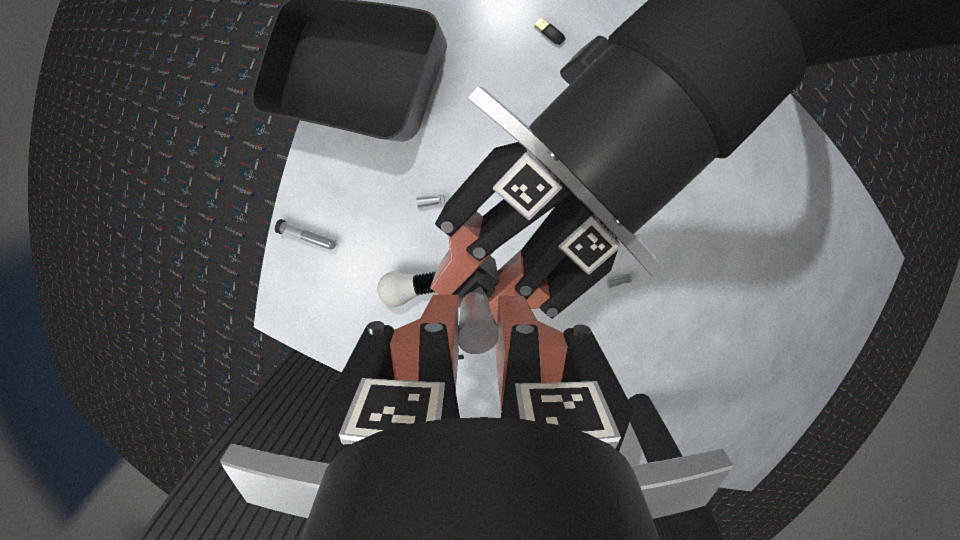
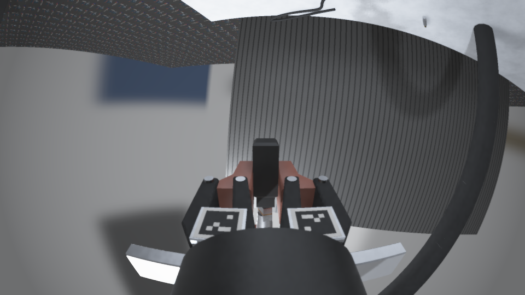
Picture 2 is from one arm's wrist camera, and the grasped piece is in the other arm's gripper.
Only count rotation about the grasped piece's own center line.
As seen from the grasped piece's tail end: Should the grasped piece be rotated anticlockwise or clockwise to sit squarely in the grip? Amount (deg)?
Clockwise, 31 degrees

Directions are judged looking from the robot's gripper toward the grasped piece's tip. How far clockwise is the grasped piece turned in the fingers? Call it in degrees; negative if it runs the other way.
-31
